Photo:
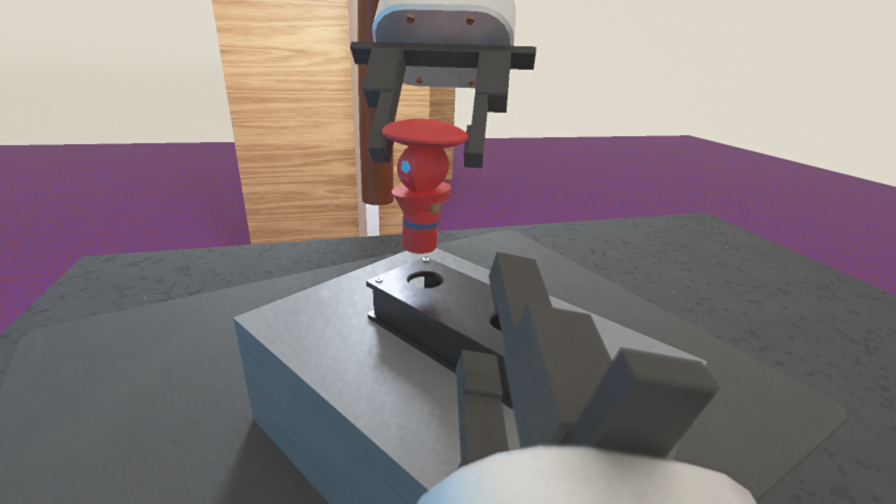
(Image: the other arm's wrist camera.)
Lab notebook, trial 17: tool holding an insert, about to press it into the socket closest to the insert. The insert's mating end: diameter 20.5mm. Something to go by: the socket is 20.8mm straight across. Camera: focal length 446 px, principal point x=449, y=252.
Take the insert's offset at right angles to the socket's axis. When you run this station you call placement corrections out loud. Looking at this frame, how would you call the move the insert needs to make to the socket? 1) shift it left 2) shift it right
2
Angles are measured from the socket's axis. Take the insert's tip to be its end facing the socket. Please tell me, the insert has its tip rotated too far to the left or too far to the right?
Too far to the left.
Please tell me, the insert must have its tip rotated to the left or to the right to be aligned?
To the right.
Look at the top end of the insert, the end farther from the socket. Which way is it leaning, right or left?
Right
